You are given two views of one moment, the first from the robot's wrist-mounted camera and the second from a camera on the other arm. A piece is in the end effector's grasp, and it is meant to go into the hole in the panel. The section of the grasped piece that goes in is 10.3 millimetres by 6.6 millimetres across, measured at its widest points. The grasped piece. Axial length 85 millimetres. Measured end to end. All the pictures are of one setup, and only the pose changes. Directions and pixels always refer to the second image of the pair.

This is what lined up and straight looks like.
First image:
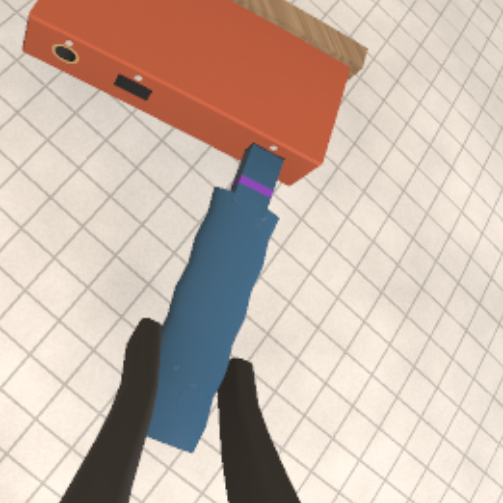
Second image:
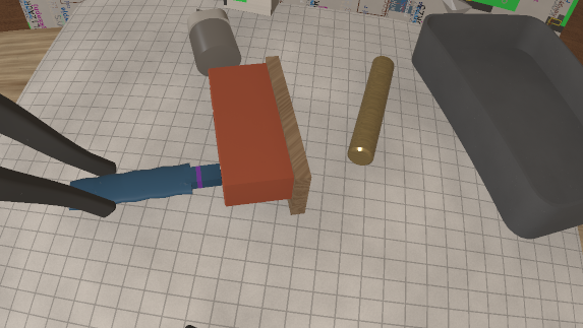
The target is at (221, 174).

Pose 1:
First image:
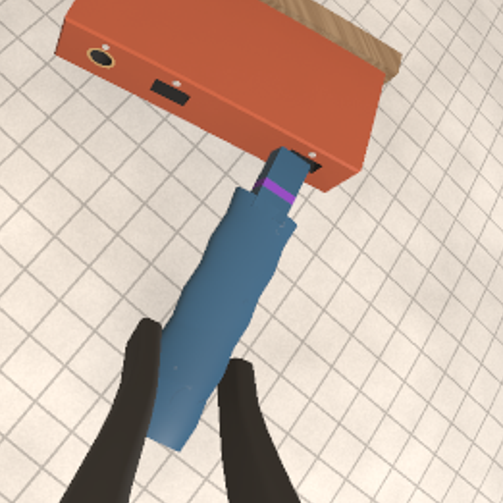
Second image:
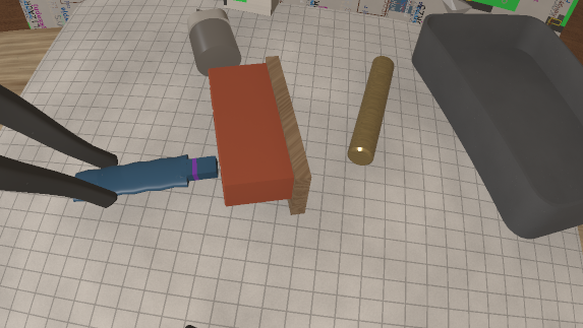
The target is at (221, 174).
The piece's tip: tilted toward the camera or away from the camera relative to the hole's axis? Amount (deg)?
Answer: toward, 9 degrees
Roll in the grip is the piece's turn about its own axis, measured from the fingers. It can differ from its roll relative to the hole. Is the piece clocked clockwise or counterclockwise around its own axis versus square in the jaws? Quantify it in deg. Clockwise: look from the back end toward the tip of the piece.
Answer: clockwise, 5 degrees
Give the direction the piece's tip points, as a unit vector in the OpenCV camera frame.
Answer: [0.99, -0.10, -0.08]

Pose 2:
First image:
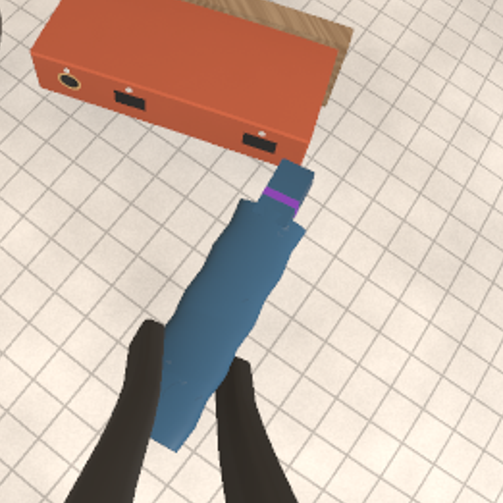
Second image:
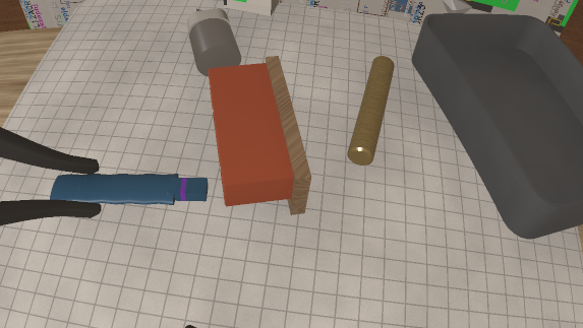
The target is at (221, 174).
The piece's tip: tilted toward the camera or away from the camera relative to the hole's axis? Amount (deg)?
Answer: toward, 6 degrees
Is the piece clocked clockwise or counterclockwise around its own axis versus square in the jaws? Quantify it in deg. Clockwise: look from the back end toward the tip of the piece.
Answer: counterclockwise, 25 degrees
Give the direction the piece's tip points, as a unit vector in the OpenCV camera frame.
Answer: [1.00, 0.03, 0.00]

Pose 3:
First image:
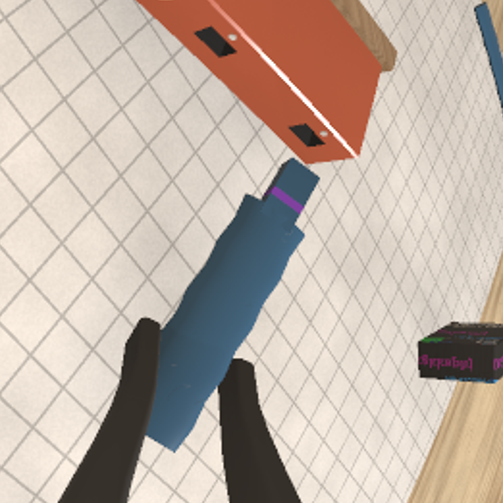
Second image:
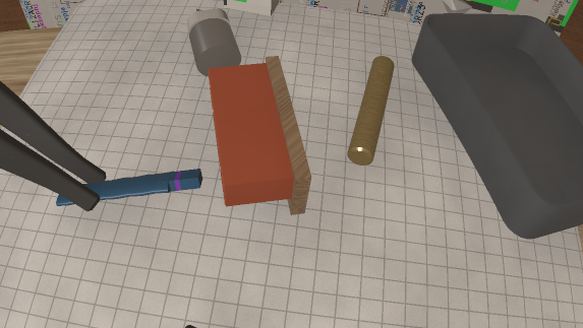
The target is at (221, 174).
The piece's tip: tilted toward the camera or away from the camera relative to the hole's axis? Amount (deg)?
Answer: toward, 11 degrees
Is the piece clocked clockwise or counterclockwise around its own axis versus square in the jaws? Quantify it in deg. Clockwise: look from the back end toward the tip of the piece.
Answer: 0 degrees
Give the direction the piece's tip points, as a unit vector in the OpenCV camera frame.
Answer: [0.99, -0.08, -0.11]
